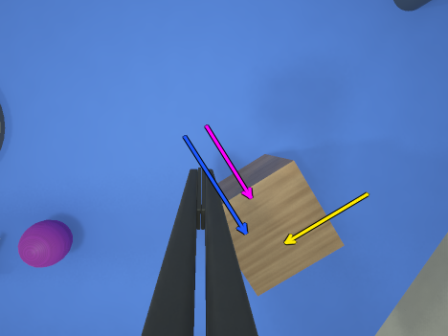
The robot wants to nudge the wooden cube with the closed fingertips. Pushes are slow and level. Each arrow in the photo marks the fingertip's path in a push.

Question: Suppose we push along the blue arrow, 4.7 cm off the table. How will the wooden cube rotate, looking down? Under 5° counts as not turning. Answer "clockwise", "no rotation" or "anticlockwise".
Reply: anticlockwise
